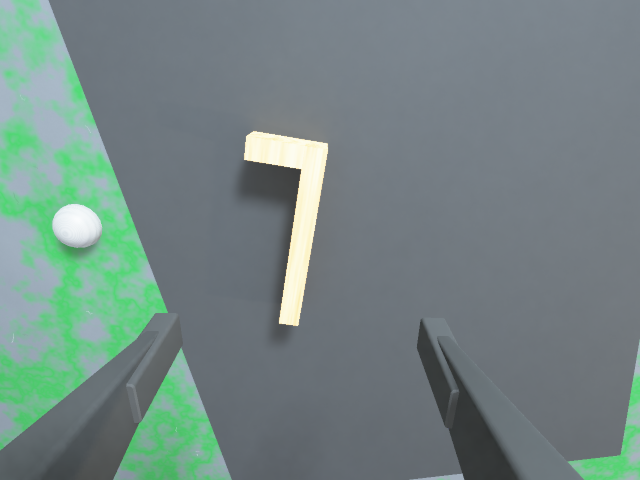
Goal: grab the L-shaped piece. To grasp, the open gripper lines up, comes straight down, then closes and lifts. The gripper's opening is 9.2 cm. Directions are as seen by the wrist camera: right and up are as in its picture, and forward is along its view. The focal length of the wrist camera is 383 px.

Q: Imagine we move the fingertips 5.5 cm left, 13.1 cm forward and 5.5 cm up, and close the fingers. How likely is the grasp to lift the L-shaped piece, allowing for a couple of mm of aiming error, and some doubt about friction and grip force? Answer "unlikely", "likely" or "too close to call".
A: unlikely
